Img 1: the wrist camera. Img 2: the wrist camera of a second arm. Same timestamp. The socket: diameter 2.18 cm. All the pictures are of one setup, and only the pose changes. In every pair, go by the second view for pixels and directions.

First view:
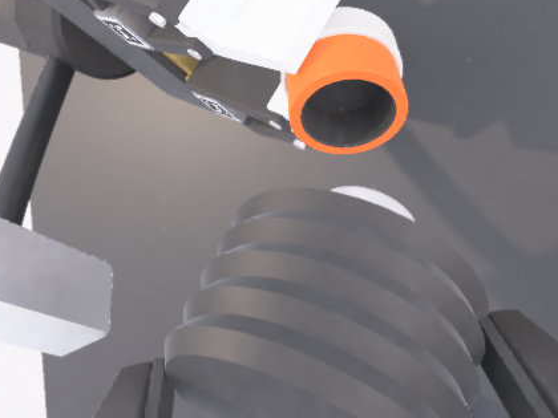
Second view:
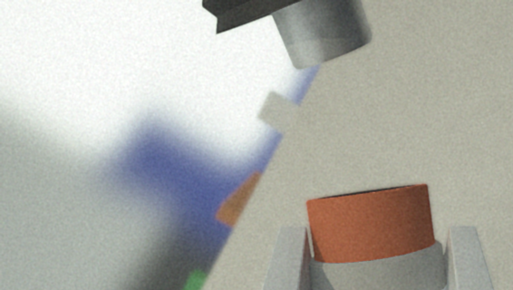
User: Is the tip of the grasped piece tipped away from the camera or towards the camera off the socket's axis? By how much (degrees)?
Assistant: away, 20°
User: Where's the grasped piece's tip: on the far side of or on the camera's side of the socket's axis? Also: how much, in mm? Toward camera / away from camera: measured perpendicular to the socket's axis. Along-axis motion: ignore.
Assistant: far side, 1.4 mm
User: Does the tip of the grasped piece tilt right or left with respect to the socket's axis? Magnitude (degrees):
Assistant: right, 13°
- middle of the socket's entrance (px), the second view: [366, 191]

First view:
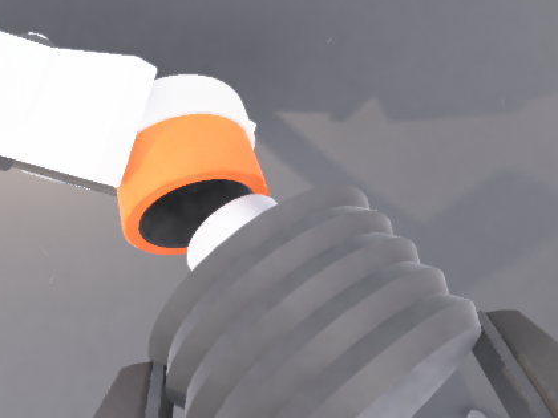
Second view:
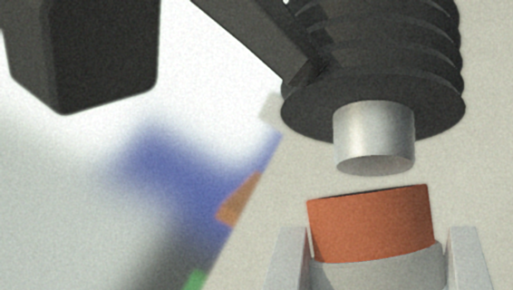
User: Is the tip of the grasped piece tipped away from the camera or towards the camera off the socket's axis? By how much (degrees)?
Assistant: towards, 15°
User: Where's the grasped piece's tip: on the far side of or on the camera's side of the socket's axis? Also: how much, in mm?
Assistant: far side, 4.3 mm
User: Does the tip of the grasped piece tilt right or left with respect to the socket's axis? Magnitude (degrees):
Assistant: left, 6°
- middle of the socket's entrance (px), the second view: [366, 191]

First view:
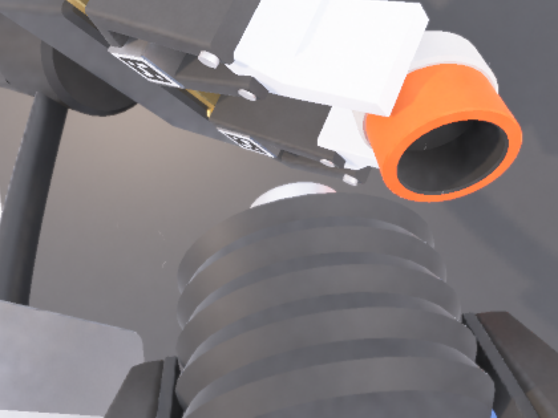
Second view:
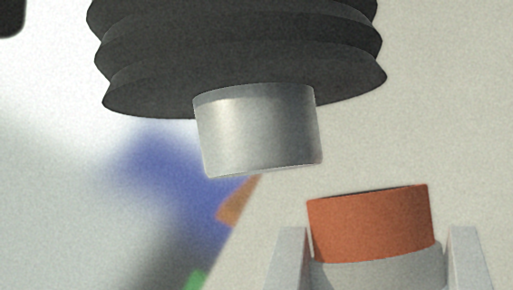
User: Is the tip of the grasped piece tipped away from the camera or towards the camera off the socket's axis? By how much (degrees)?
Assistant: 0°
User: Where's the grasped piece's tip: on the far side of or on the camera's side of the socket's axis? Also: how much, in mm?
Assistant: camera's side, 27.5 mm
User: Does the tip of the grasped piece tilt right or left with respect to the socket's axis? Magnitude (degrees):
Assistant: 0°
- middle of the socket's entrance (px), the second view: [366, 191]

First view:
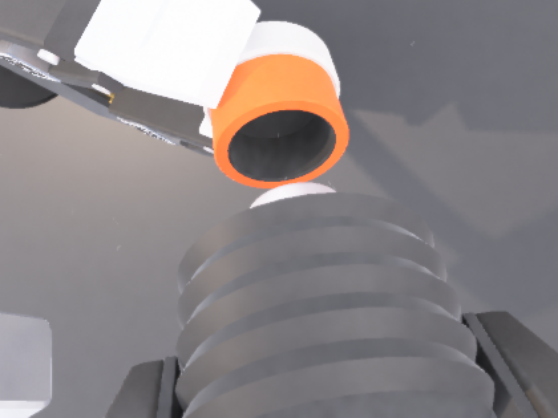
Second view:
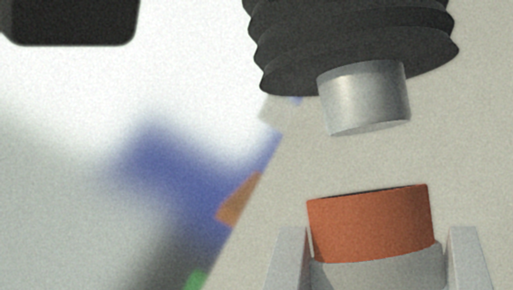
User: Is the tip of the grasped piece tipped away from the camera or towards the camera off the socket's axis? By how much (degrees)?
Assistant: 0°
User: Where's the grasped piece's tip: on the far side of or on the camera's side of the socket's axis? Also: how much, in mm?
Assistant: camera's side, 1.5 mm
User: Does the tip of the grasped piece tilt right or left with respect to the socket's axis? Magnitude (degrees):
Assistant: right, 3°
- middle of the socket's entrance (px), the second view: [366, 191]
